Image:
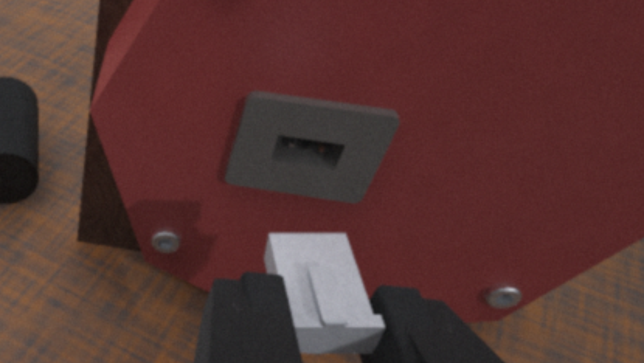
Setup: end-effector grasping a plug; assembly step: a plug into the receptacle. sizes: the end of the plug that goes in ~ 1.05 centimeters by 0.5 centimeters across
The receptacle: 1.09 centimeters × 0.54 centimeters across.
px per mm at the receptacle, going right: 6.4
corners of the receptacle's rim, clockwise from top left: (278, 135), (345, 144), (334, 170), (270, 160)

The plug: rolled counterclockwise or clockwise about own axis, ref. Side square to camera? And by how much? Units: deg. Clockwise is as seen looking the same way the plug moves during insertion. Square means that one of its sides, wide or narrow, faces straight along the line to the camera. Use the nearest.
clockwise, 20°

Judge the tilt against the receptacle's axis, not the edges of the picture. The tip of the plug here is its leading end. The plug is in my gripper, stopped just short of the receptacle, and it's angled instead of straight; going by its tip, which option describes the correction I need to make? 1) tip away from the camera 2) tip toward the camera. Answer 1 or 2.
1

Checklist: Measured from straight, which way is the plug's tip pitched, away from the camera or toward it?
The tip is pitched 3° toward the camera.

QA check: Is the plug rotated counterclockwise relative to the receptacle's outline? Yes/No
Yes

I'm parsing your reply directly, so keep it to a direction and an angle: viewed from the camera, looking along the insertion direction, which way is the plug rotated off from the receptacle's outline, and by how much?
counterclockwise 7°
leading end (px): (303, 244)
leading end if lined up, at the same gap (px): (318, 247)
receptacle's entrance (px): (307, 152)

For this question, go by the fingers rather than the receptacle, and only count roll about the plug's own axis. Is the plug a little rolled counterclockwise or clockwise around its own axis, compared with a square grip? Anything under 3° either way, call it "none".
counterclockwise

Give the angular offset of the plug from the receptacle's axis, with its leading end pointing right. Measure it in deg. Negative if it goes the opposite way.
-7

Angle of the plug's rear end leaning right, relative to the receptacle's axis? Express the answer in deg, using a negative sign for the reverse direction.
7
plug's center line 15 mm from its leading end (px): (326, 327)

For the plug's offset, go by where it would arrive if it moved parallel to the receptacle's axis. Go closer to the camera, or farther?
Farther.

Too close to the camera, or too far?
Too close.
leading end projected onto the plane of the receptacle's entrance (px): (293, 149)
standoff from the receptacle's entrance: 22.8 mm
